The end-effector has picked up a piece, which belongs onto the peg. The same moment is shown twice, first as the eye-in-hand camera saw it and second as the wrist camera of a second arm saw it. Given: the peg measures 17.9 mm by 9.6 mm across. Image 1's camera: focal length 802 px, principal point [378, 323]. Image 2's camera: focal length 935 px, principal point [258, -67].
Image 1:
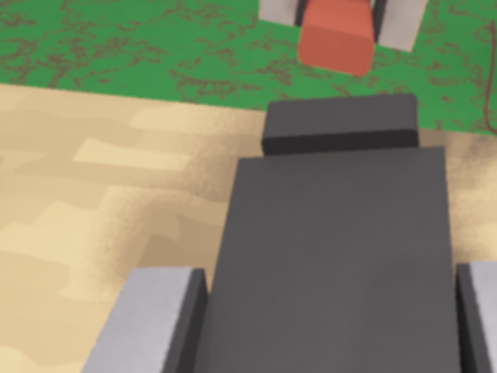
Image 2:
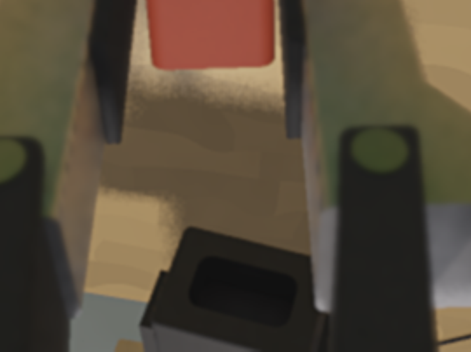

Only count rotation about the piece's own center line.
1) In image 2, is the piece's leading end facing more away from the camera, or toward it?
toward

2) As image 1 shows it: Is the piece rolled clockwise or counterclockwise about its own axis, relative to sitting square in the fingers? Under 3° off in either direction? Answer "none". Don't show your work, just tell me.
counterclockwise

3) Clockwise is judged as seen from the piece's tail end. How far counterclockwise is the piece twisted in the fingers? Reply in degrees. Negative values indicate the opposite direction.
4.5
